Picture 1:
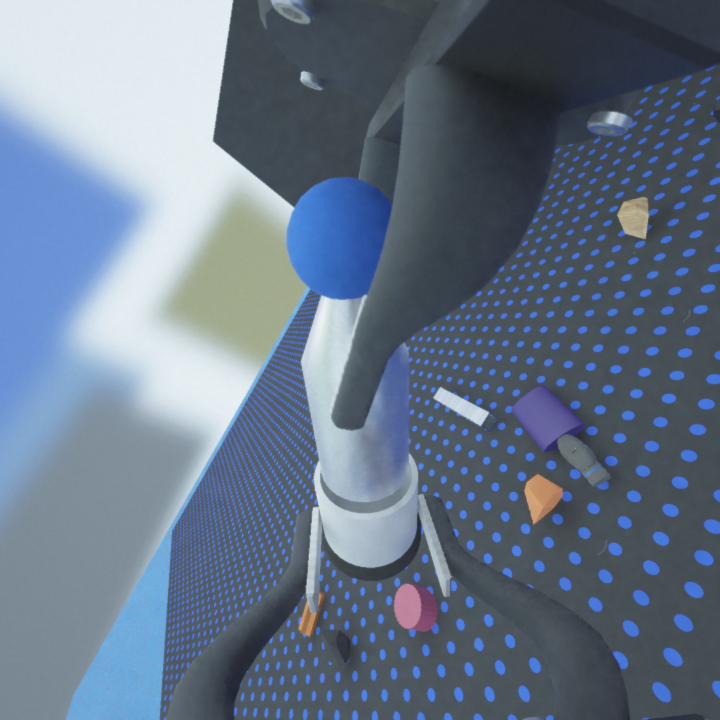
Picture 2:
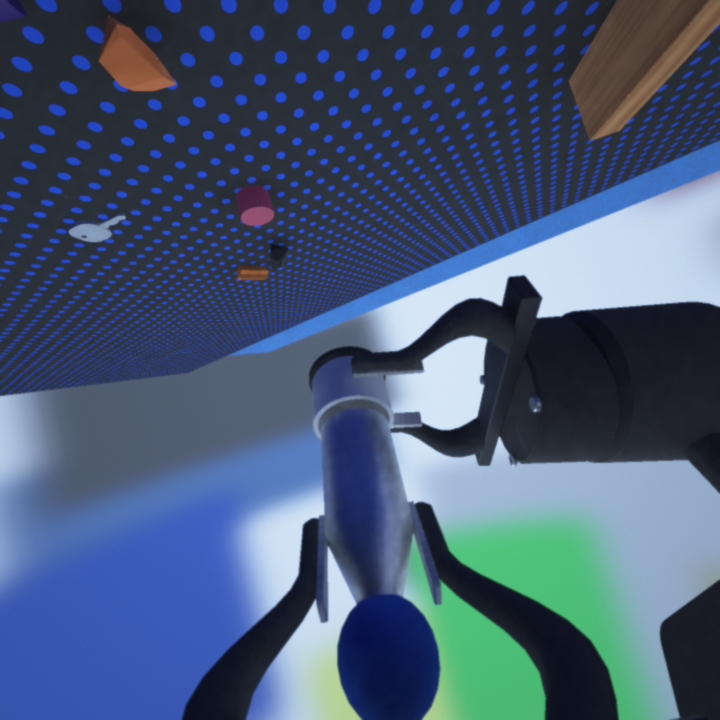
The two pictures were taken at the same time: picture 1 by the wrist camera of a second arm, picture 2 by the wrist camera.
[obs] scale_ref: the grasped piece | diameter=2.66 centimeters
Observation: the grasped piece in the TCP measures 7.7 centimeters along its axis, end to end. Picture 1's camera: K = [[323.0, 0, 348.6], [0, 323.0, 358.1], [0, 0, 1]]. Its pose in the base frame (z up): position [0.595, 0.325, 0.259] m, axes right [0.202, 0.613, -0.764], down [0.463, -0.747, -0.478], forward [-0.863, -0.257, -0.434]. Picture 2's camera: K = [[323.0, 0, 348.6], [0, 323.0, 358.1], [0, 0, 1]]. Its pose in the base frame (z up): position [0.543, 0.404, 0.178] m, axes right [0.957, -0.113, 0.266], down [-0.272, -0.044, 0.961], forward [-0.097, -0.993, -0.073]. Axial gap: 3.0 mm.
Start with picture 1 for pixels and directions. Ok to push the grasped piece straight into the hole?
Yes. It's lined up and straight, so push it straight in.
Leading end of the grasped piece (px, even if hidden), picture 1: (364, 465)
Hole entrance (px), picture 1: (365, 471)
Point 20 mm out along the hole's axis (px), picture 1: (360, 422)
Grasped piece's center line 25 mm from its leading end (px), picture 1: (358, 399)
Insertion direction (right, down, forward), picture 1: [0.09, 0.87, 0.49]
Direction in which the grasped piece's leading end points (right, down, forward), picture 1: [0.09, 0.87, 0.49]
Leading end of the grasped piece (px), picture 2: (354, 430)
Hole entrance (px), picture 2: (354, 424)
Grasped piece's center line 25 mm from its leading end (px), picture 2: (363, 491)
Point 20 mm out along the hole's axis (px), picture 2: (360, 469)
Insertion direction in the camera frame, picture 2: [-0.10, -0.64, 0.77]
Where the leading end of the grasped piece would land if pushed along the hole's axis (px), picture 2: (354, 424)
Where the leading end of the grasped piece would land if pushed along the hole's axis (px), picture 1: (365, 471)
